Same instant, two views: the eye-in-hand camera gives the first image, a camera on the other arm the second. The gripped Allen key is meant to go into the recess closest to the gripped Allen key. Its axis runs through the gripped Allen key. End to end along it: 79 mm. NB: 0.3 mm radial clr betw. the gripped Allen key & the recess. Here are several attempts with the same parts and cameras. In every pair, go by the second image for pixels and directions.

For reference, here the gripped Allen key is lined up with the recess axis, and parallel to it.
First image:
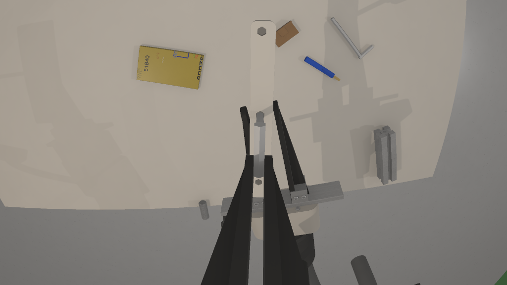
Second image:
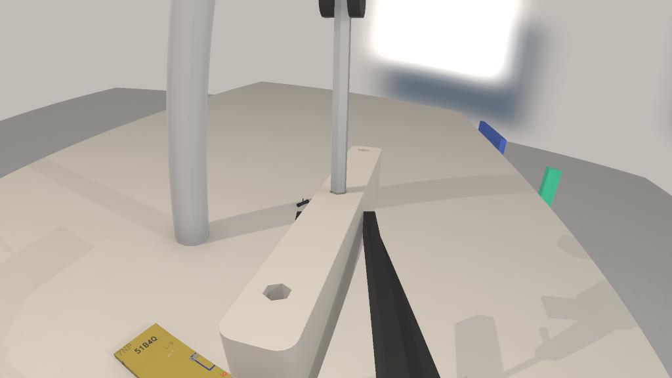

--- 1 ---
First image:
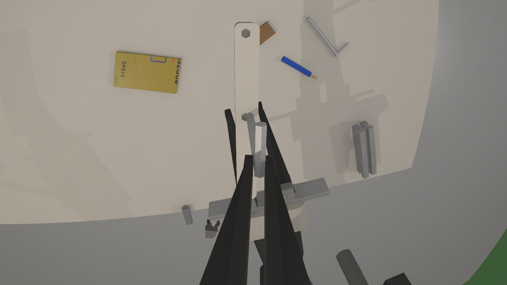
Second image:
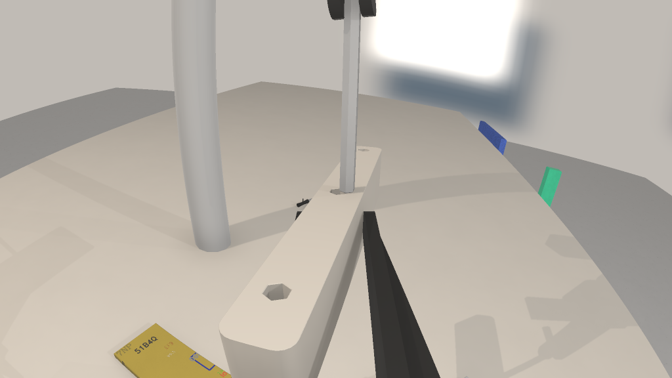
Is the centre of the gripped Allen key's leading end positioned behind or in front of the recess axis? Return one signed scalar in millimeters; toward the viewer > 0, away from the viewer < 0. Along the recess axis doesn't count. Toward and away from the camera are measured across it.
-0.6

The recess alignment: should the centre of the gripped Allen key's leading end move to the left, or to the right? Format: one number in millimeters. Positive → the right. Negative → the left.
-3.4

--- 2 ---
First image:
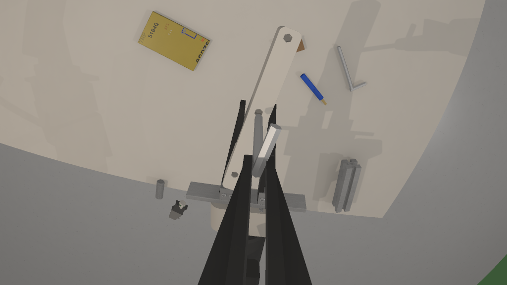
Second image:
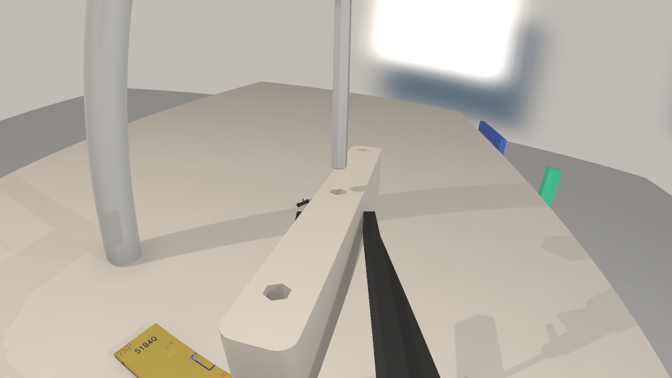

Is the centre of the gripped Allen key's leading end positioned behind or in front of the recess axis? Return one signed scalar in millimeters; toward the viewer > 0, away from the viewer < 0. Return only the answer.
-0.1

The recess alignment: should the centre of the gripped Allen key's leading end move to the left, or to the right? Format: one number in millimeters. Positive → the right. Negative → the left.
0.0

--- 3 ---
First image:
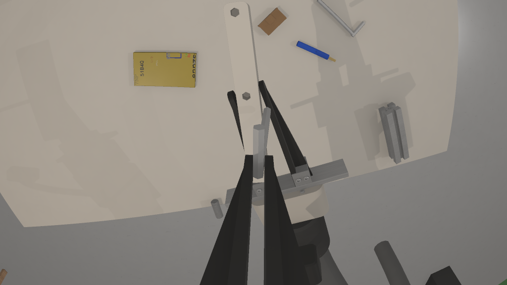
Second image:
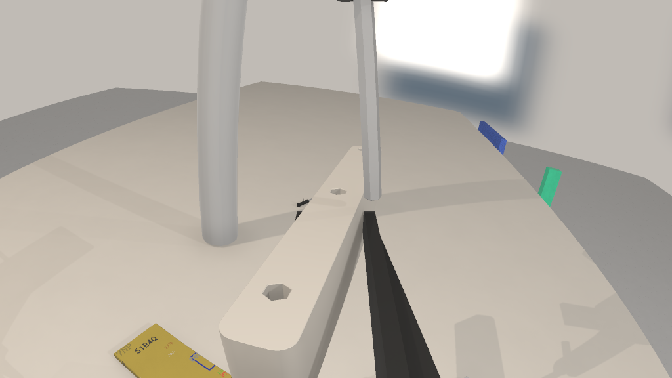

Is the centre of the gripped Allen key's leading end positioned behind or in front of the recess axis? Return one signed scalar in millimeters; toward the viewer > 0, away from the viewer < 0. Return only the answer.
14.3

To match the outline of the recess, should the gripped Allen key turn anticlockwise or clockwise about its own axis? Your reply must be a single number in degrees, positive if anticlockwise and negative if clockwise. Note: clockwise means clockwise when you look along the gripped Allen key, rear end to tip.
7

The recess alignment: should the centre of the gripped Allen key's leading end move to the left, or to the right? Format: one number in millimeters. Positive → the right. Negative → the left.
-13.1

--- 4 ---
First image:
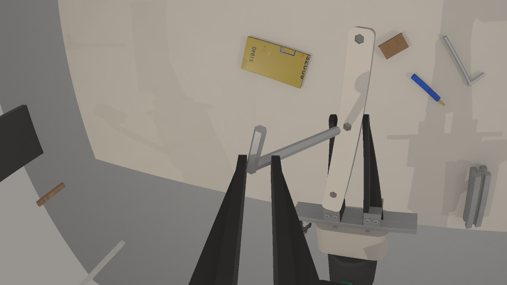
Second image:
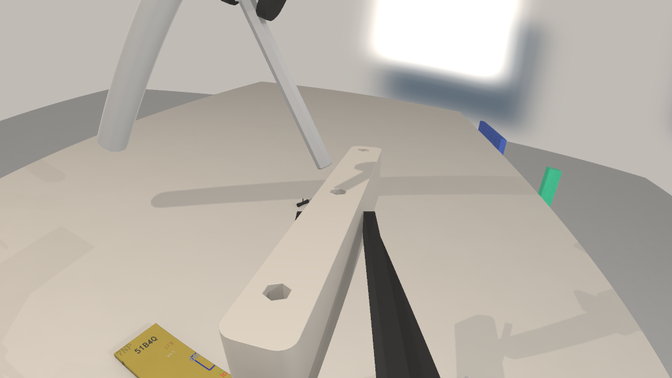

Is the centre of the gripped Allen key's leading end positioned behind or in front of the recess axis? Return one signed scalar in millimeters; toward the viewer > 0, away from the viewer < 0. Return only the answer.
-1.5

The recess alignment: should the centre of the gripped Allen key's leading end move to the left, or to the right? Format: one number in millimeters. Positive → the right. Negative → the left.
5.4

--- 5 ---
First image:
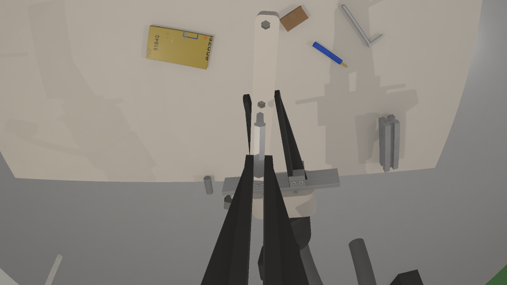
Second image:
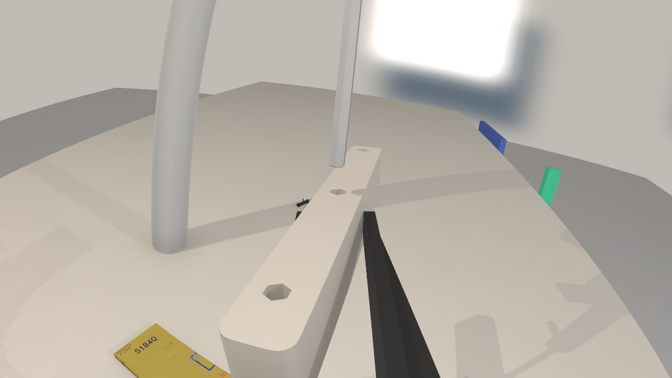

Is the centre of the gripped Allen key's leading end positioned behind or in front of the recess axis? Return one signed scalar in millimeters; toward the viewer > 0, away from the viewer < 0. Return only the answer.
3.7

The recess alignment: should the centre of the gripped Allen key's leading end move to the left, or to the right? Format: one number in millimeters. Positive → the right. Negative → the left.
0.9
